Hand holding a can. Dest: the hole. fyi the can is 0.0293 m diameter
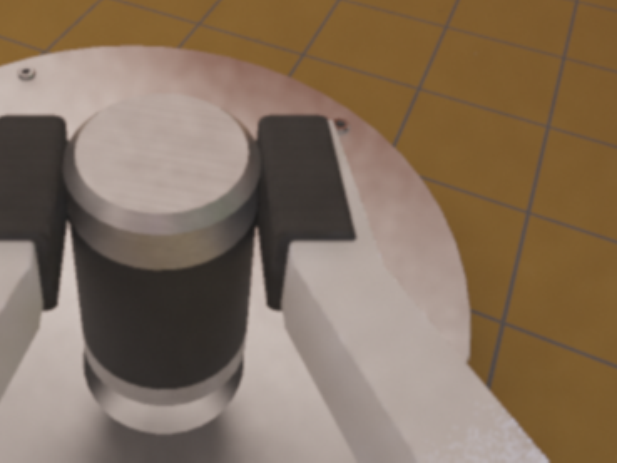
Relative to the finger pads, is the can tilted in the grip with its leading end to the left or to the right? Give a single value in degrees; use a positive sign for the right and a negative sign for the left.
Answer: 1
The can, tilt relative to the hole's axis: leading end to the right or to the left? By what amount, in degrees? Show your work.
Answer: Leading end at (164, 336)
30 mm back along its center line: (162, 224)
If it were straight, that would be at (165, 223)
The difference has a component of 2.4 px to the left
At about 6.31 px/mm, that's 2.4 / 6.31 = 0.4 mm
Its rear end leans asin(0.4 / 30) = 1° that way, so its leading end points to the right
Answer: 1° right
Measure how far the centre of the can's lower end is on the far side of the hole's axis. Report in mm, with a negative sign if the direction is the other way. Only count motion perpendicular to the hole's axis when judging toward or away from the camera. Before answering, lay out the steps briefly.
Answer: Leading end at (164, 336), hole at (163, 355)
Gap along the axis ≈ 13.9 mm
Pushed straight in, it lands at (164, 379)
Its miss has a component of 23.7 px nearer to the camera
Scale that way ≈ 4.66 px/mm
Offset = 23.7 / 4.66 = 5.1 mm
Answer: -5.1
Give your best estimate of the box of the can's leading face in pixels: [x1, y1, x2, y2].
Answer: [95, 279, 234, 401]
